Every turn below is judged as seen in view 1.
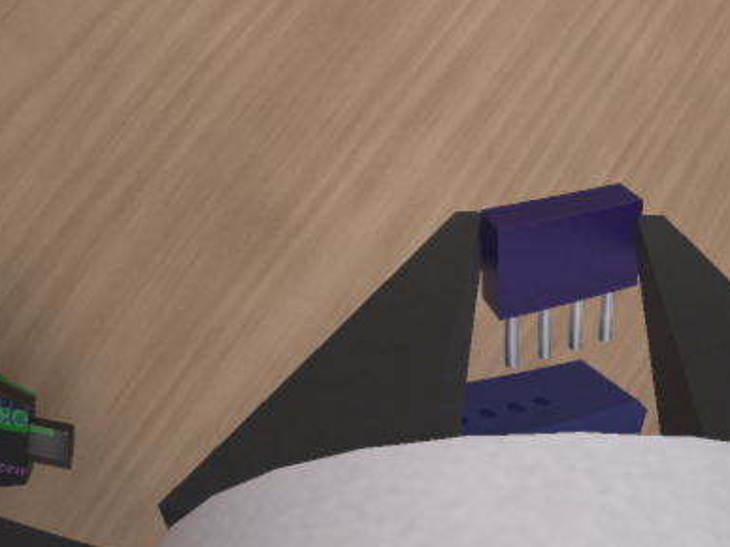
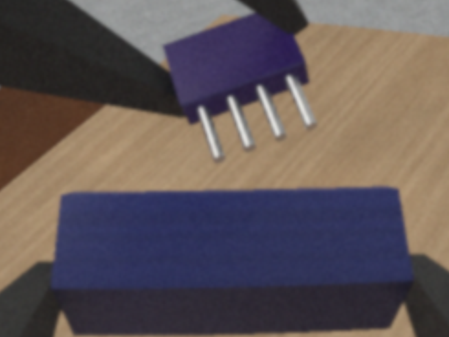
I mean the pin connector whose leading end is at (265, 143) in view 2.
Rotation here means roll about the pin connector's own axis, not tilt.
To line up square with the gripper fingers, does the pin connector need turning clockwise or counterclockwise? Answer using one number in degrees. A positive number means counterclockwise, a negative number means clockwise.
-27
